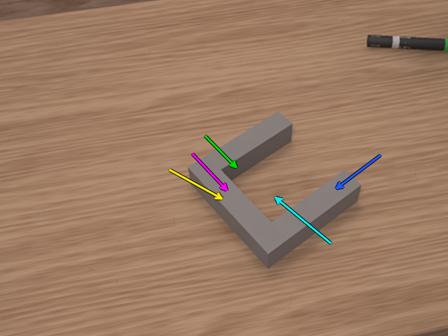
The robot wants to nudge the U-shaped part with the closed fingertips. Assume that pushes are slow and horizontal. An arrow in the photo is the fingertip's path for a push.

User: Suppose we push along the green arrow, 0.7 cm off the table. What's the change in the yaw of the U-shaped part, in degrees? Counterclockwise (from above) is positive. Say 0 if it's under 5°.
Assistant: 0
